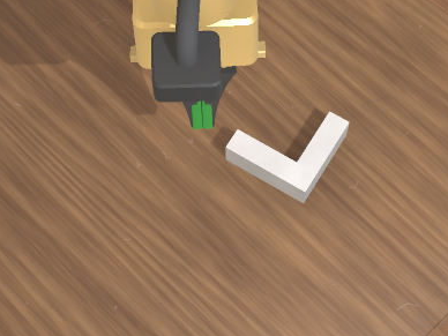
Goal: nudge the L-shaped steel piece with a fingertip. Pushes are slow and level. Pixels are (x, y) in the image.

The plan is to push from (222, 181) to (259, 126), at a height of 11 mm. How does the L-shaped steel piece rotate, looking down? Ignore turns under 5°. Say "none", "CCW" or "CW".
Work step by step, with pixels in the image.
In the image, it goes mostly up.
The center of mass is at (292, 159).
The push's line passes left of the center of mass.
Pushing up, left of the center of mass, turns it clockwise.
Answer: CW
